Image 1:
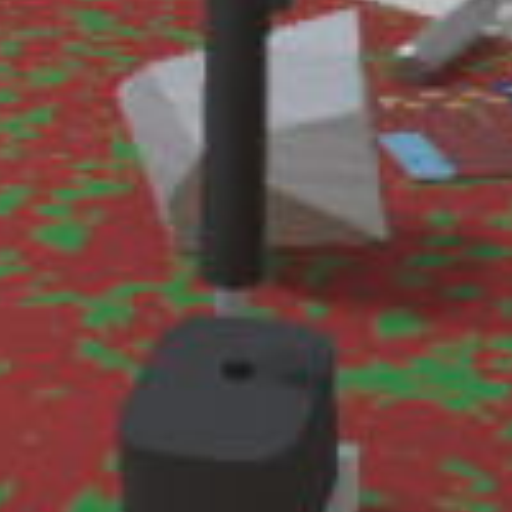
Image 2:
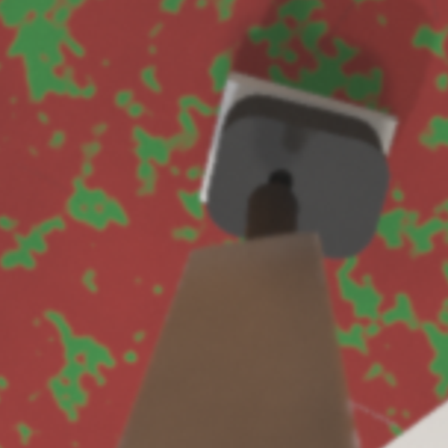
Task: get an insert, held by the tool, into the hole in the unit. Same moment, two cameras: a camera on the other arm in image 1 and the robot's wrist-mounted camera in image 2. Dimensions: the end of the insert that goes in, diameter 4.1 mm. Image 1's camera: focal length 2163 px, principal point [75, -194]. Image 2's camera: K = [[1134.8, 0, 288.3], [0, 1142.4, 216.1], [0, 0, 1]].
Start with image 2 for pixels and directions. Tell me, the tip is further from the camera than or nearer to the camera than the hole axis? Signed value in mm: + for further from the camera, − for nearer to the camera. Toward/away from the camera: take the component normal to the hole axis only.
0.8

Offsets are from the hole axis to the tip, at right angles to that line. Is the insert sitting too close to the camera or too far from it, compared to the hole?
Too far
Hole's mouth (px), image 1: [239, 370]
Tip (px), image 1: [230, 308]
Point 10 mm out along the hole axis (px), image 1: [236, 298]
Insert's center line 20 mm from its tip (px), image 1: [234, 161]
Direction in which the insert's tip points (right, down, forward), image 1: [0.00, 0.95, 0.30]
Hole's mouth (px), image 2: [280, 181]
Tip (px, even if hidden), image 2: [273, 200]
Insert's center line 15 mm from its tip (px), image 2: [271, 223]
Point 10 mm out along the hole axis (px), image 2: [280, 199]
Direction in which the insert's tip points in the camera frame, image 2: [0.00, -0.26, 0.97]
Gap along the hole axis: 8.0 mm
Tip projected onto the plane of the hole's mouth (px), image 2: [273, 186]
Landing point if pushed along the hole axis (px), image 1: [233, 364]
